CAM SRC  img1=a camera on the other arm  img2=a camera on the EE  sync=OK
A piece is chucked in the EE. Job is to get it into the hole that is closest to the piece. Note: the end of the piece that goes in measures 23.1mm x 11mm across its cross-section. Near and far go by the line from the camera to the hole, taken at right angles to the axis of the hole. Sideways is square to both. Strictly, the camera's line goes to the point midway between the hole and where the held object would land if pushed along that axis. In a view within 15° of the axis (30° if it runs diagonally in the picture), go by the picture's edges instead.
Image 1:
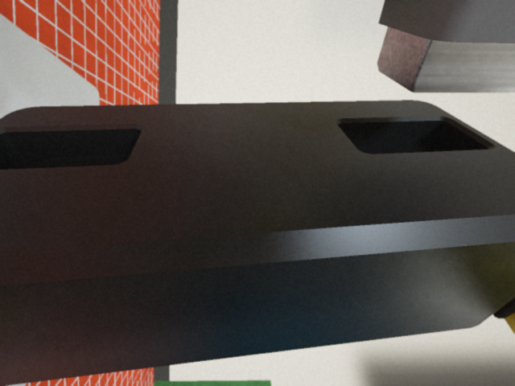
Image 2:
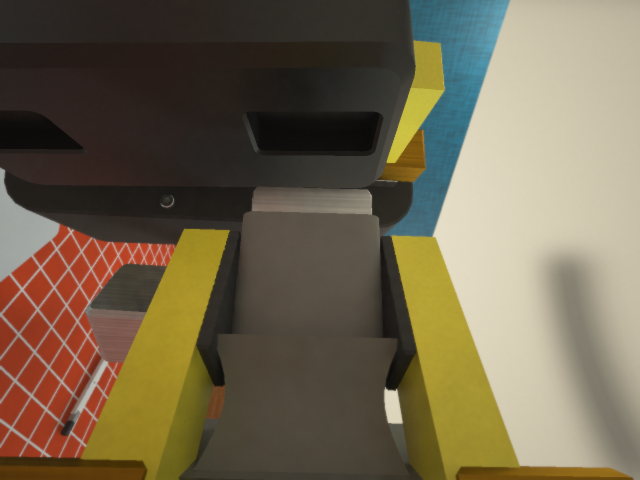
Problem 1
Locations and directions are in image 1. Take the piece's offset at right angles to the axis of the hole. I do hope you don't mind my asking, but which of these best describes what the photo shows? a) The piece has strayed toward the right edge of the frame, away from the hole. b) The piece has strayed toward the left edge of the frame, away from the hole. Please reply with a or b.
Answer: a
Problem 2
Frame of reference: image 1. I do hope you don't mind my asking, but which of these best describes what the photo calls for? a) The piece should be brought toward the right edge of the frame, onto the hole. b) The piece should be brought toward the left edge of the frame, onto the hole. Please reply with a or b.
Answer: b
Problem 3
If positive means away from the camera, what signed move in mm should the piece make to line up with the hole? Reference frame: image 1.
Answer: +4.4 mm
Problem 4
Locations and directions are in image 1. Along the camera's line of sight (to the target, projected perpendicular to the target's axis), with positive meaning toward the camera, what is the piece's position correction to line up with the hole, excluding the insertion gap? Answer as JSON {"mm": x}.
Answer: {"mm": -4.4}
